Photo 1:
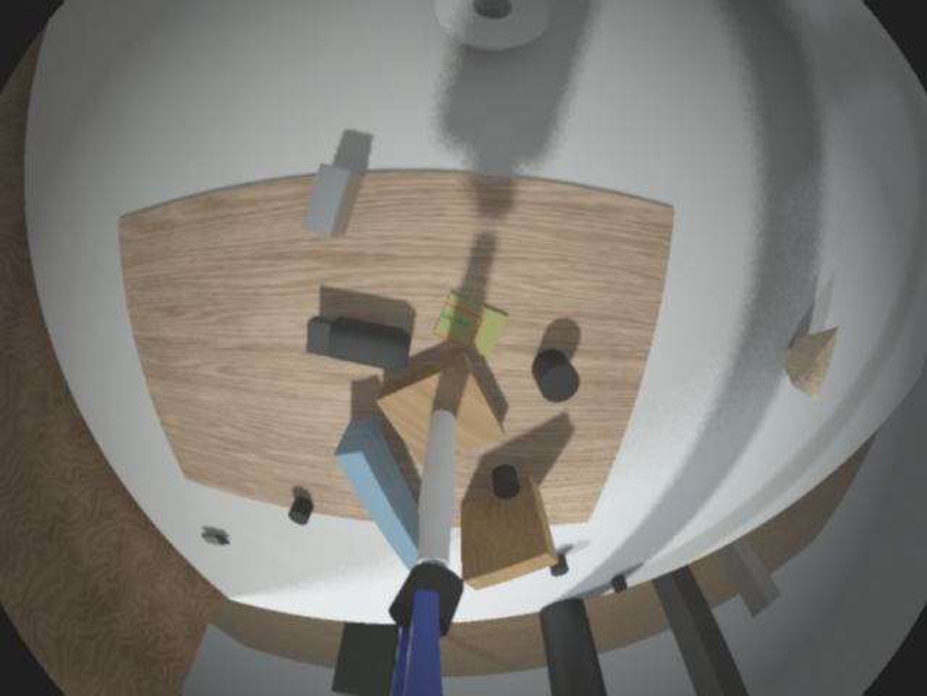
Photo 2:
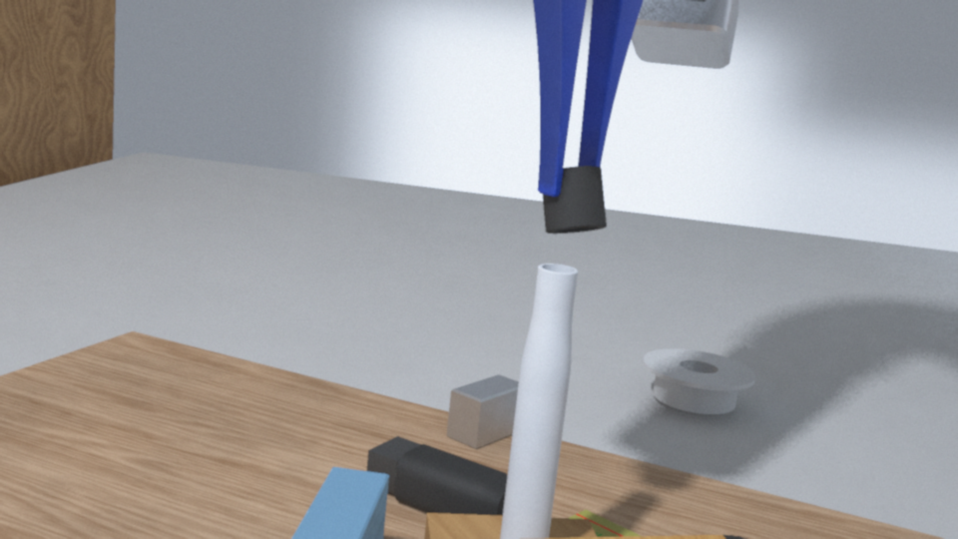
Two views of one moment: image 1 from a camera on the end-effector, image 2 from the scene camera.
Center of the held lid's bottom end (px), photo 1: [437, 581]
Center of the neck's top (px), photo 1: [433, 565]
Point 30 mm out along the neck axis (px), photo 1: [429, 646]
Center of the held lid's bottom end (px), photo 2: [576, 230]
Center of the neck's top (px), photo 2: [558, 268]
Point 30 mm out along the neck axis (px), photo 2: [571, 159]
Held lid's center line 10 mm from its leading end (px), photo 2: [572, 194]
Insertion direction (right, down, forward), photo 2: [-0.10, 0.97, 0.23]
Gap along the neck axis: 10.0 mm
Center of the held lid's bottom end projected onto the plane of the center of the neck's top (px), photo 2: [571, 264]
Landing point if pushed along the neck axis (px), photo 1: [438, 555]

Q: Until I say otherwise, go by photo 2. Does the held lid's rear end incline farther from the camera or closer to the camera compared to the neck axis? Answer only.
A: Farther

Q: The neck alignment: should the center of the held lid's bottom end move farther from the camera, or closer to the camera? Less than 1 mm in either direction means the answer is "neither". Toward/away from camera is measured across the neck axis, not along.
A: Closer

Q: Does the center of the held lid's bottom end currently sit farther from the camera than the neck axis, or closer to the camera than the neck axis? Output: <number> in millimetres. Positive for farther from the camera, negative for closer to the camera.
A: 6.6

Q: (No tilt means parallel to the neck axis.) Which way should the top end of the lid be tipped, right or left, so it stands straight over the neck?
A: It should be tipped right.

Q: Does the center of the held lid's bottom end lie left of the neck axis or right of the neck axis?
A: Right

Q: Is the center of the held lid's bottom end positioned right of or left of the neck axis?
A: Right
